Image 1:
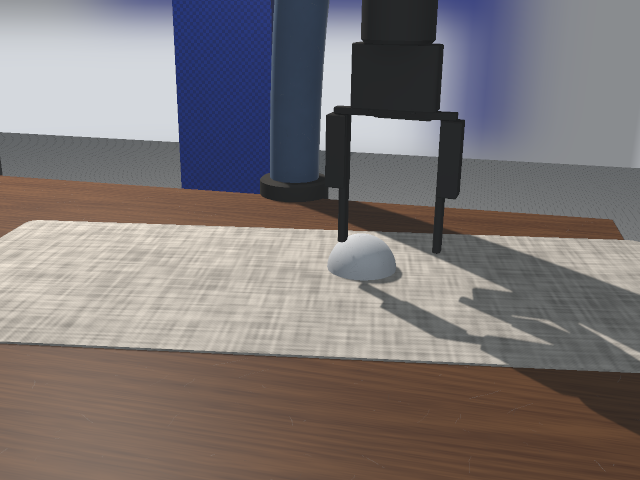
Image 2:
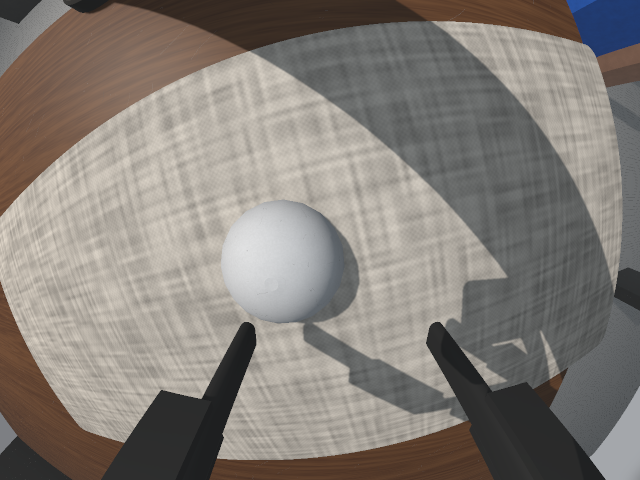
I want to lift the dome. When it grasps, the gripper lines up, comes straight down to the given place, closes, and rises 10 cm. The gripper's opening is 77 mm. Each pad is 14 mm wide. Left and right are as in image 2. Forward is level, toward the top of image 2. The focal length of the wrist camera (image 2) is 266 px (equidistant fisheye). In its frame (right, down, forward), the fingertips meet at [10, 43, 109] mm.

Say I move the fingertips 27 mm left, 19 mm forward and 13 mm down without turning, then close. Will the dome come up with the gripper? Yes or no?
No

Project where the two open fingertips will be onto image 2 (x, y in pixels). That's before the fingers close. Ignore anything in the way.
[205, 282] and [368, 287]

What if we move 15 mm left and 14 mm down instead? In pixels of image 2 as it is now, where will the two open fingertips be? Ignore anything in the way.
[233, 318] and [389, 322]
